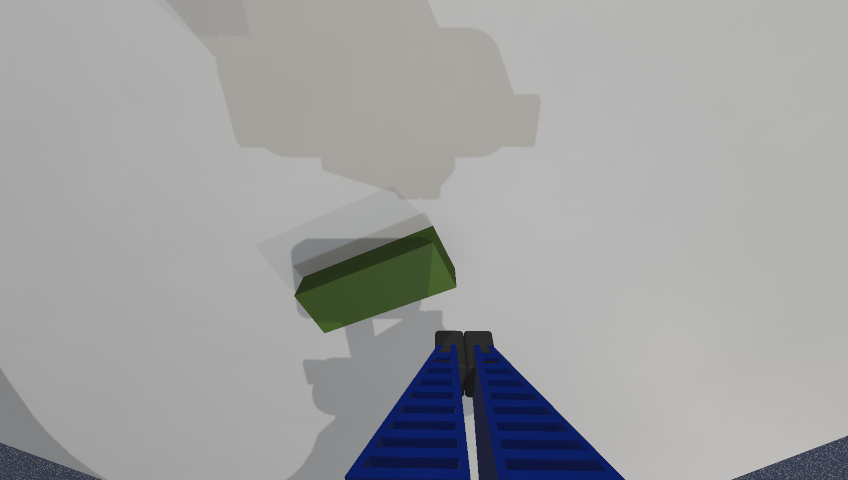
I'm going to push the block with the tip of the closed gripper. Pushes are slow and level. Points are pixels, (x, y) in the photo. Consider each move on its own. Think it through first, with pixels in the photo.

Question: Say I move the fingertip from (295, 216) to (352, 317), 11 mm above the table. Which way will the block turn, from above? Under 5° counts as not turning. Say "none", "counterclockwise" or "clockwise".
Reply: Center of mass: (376, 281)
Looking along the push, its line passes 18 mm right of the center of mass.
Pushing on the right turns it counterclockwise.
Answer: counterclockwise

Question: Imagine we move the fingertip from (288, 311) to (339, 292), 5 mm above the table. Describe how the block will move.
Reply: Center of mass: (376, 281)
The line of the push goes through the center of mass.
That leaves almost no lever to turn it.
Answer: It slides along with almost no turn.
